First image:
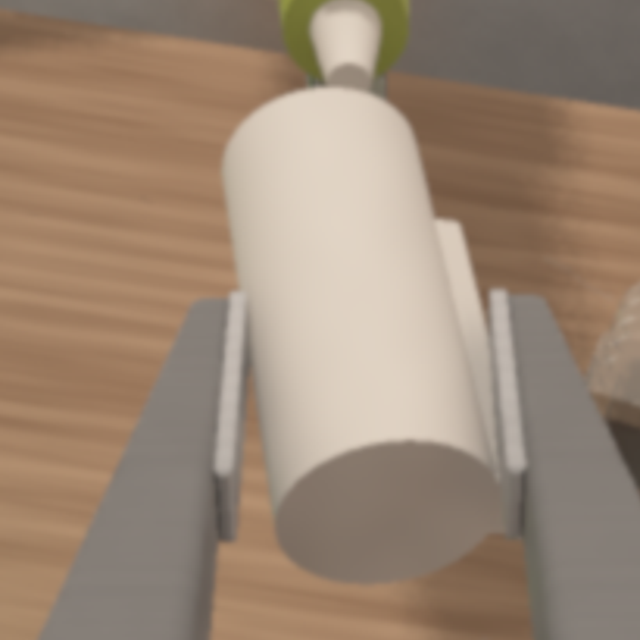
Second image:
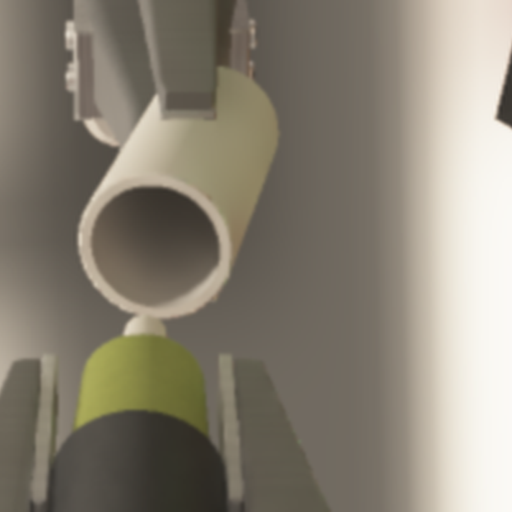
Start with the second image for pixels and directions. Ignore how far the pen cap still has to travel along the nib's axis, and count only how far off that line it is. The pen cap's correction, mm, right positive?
-0.7 mm

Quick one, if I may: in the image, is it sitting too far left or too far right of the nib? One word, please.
right

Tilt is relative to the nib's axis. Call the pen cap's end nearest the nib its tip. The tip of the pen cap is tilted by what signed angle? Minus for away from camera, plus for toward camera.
+6°

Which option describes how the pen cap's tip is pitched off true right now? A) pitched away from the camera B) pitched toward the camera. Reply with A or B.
B

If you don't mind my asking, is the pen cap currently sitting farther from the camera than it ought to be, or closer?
closer

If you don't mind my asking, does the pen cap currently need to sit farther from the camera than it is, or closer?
farther

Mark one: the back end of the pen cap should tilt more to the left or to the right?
left

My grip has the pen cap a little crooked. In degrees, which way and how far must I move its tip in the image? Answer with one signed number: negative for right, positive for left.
-10°

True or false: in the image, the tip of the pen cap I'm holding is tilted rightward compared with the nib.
False
